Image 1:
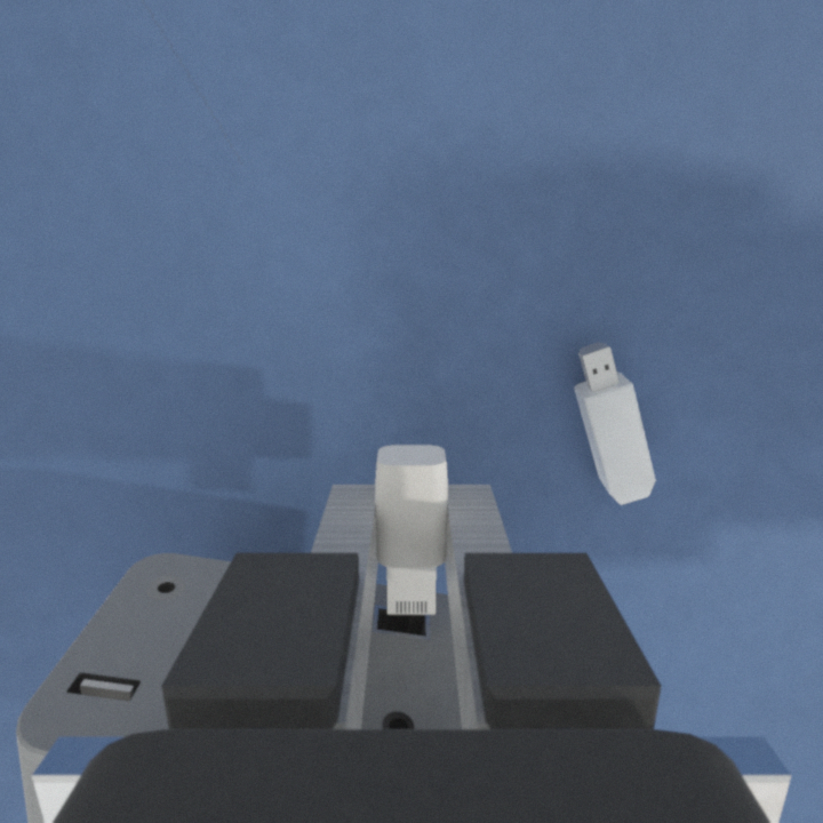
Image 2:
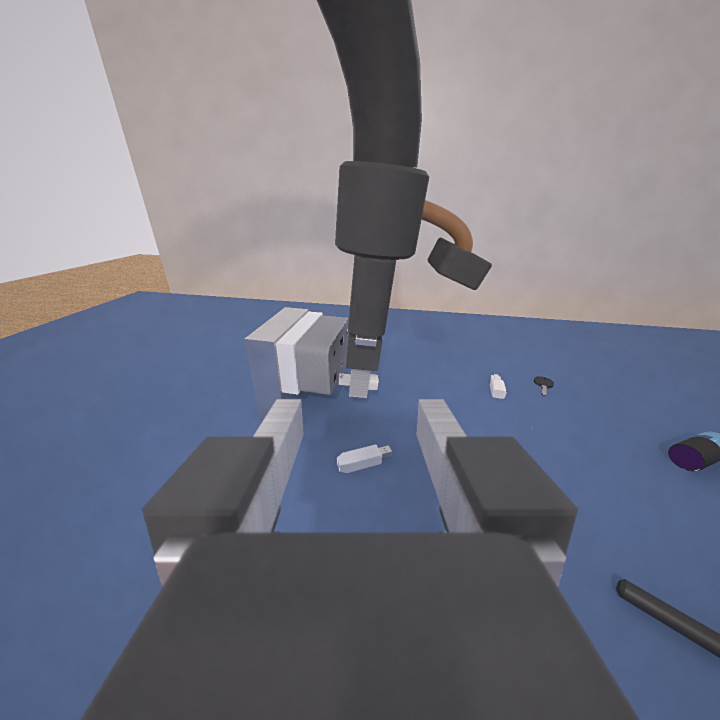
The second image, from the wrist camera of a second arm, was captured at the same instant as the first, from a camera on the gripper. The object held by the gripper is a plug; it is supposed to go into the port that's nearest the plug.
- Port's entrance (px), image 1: [401, 622]
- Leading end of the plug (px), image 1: [411, 606]
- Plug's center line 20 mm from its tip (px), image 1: [411, 535]
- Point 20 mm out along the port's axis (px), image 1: [416, 557]
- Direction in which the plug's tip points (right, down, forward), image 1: [0.00, 0.95, 0.30]
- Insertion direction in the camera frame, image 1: [-0.18, 0.91, 0.37]
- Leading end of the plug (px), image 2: [339, 378]
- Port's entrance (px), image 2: [334, 377]
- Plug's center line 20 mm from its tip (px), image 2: [358, 380]
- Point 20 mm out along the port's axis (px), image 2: [353, 379]
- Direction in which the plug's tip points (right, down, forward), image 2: [-0.99, -0.10, -0.03]
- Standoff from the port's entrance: 4.9 mm
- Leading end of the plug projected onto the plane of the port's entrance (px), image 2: [334, 378]
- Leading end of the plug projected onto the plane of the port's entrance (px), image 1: [408, 621]
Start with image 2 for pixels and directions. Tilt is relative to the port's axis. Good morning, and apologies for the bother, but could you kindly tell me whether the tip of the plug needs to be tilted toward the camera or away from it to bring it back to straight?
Away
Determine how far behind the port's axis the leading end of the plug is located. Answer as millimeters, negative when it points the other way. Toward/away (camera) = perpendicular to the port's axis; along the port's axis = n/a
-1.0
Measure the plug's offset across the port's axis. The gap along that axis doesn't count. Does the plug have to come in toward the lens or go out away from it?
out
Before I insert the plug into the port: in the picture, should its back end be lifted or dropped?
Dropped
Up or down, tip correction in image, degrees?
Up 1.7°
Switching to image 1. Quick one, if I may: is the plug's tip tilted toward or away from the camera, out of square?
Toward
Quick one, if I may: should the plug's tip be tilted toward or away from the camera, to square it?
Away
